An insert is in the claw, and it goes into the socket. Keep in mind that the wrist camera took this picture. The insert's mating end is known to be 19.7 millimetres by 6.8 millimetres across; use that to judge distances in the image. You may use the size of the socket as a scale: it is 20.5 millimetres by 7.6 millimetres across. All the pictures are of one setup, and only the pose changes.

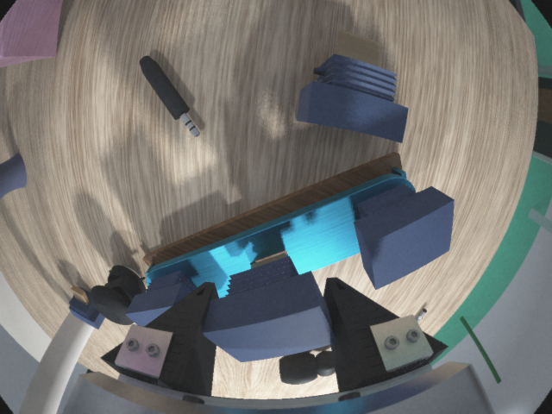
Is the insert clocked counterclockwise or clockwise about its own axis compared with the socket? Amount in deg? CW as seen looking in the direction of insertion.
0.0°
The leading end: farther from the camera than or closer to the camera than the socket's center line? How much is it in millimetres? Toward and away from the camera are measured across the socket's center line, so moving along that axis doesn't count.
0.0 mm
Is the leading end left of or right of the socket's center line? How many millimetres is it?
0.0 mm
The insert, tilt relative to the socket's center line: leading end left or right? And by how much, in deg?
0.2° right
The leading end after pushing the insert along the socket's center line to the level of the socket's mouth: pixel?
(270, 262)
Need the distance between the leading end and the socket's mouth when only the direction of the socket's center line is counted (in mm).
0.7

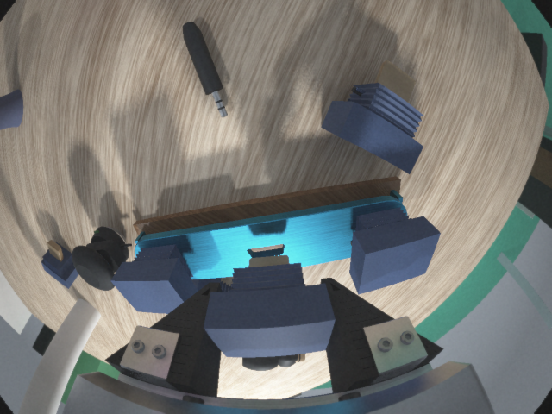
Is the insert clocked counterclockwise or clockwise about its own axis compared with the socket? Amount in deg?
4.4° clockwise
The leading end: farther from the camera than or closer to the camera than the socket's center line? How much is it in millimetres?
1.3 mm closer
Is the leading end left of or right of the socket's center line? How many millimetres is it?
1.3 mm right
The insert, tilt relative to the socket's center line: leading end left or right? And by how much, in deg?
0.2° left
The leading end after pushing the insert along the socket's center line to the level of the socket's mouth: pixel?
(268, 250)
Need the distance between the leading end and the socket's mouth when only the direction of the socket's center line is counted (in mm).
8.6

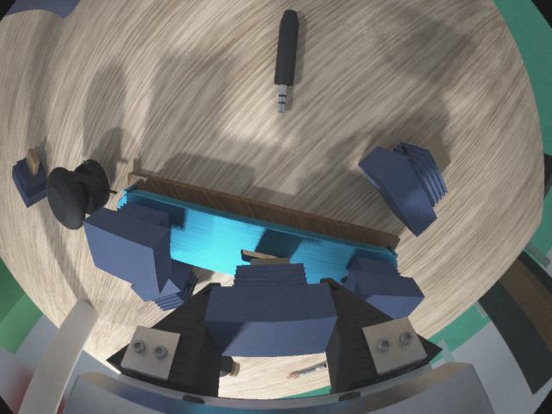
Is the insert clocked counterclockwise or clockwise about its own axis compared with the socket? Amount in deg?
15.7° counterclockwise
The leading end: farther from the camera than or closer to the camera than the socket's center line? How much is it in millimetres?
0.8 mm farther
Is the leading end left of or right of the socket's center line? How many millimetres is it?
5.8 mm right
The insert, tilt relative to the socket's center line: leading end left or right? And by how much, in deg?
2.9° left
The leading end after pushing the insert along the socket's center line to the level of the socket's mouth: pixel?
(270, 261)
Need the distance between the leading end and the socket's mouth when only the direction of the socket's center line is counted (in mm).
1.4

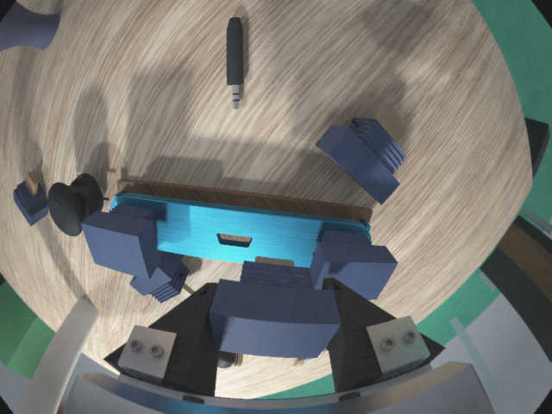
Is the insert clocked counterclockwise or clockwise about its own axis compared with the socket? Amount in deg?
0.5° counterclockwise
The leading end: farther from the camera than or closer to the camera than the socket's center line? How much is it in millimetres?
0.3 mm farther
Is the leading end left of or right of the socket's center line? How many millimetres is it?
22.4 mm right
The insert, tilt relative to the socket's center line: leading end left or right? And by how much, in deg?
2.6° right
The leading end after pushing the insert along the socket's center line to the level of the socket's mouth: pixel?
(273, 245)
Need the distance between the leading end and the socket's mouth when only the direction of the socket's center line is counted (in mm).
15.5

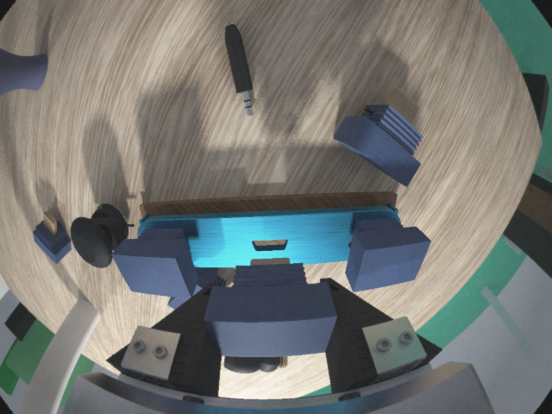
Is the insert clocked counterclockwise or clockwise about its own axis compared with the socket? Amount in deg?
0.0°
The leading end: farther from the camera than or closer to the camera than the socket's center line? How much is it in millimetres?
0.0 mm
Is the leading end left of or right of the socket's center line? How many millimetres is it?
0.0 mm
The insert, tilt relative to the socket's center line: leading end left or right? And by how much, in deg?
0.0°
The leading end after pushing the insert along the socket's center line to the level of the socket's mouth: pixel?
(270, 245)
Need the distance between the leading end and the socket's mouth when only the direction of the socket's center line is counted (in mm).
15.3

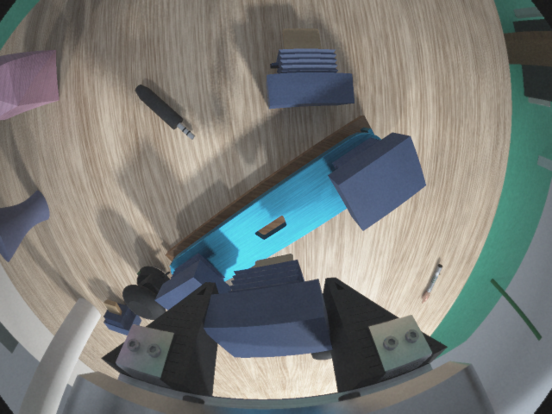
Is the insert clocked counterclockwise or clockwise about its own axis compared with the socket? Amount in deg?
18.0° clockwise
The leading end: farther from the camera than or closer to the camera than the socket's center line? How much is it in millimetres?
5.0 mm farther
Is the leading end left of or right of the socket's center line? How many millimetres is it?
0.5 mm right
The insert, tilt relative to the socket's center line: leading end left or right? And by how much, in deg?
5.5° right
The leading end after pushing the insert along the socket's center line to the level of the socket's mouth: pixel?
(273, 235)
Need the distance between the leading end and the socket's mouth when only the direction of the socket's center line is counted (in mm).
24.6

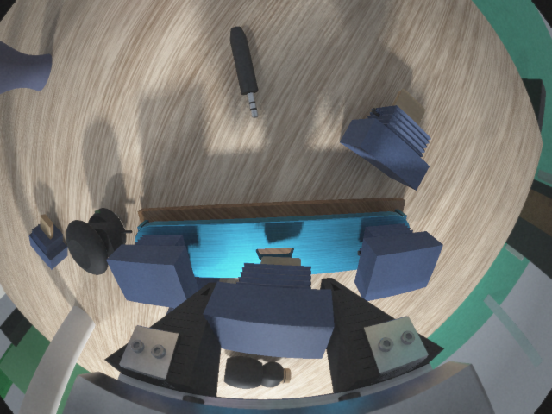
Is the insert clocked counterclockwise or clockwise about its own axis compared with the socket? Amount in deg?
0.1° counterclockwise
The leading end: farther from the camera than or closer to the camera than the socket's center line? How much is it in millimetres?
0.0 mm
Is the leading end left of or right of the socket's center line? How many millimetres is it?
3.1 mm right
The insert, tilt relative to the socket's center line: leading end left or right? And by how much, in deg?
9.2° right
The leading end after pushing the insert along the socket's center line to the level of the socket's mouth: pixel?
(280, 253)
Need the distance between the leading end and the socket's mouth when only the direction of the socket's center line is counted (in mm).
7.6

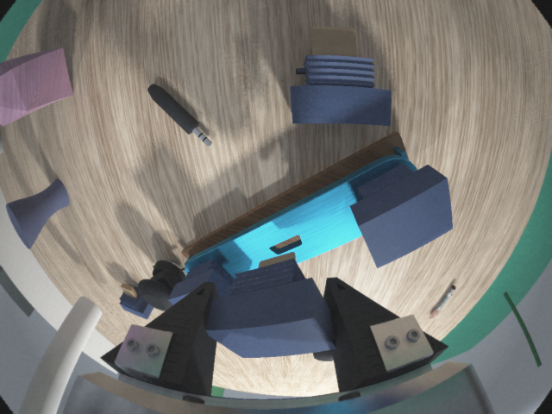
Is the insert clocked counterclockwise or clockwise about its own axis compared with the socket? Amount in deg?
7.9° clockwise
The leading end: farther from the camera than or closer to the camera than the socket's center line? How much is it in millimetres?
4.4 mm closer
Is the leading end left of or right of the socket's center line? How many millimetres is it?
3.3 mm left
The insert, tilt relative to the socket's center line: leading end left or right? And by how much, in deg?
0.7° left
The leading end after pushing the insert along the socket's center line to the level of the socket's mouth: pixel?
(281, 239)
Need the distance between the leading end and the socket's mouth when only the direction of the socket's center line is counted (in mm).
17.3
